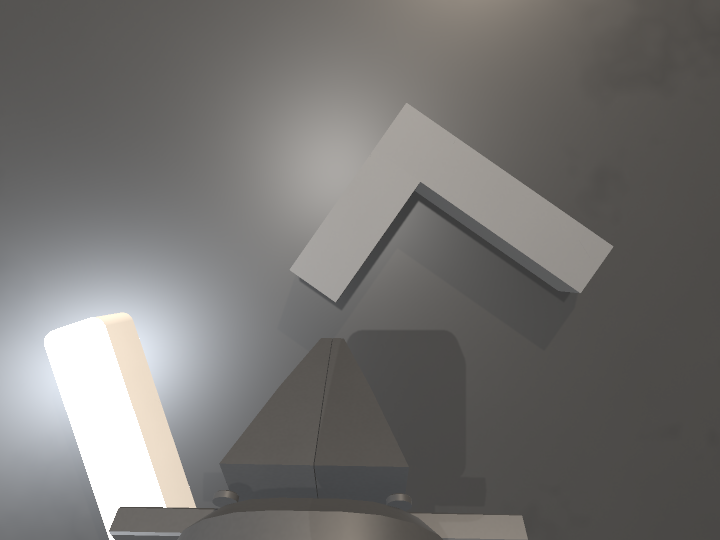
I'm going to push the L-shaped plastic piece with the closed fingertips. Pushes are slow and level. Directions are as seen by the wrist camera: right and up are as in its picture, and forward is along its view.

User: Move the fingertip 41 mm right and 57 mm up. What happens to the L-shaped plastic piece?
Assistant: It slides along with almost no turn.

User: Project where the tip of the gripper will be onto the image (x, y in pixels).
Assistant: (462, 174)

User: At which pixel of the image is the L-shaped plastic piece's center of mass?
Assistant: (437, 211)

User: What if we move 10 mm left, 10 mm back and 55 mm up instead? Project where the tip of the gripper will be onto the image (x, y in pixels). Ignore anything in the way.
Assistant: (298, 172)

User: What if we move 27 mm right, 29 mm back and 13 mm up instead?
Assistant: (433, 323)
